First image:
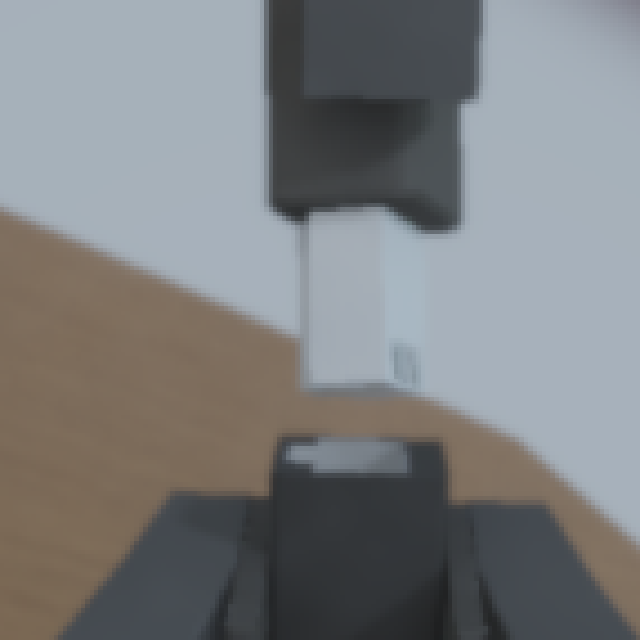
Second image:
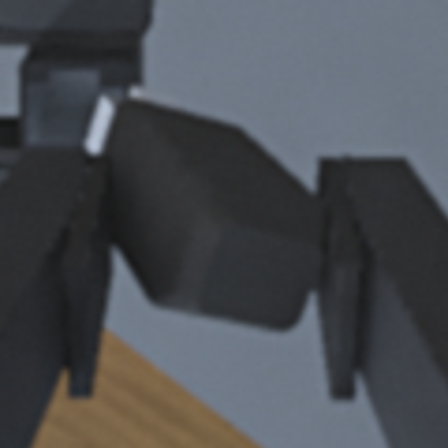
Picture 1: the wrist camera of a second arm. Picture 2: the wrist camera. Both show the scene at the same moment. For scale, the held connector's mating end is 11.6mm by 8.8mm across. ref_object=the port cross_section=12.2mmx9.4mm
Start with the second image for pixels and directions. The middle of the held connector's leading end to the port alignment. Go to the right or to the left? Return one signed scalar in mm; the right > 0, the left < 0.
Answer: -7.9
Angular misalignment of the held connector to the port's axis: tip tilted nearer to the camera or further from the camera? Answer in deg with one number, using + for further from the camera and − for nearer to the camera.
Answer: 7
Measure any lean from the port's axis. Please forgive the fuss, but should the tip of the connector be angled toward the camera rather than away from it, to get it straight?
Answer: Yes
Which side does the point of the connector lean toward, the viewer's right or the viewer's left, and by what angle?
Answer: The viewer's left, 15°
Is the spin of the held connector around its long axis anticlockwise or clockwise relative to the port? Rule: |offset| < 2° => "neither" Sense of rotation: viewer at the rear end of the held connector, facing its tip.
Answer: Clockwise
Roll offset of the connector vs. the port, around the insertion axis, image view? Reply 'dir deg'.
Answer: cw 19
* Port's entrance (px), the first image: x=360, y=455
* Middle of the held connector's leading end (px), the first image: x=370, y=391
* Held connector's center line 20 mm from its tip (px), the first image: x=367, y=165
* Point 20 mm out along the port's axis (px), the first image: x=367, y=209
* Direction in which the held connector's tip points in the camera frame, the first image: [0.01, 1.00, 0.05]
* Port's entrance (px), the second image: x=76, y=115
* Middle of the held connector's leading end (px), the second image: x=137, y=130
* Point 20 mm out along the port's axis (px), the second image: x=58, y=170
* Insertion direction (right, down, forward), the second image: [-0.03, -0.41, 0.91]
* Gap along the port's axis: 3.9 mm
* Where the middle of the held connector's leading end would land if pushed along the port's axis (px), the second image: x=139, y=121
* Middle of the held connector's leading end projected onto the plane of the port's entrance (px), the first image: x=368, y=435
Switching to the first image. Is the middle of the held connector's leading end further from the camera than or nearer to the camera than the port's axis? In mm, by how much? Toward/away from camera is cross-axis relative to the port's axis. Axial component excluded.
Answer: Further, 8.0 mm
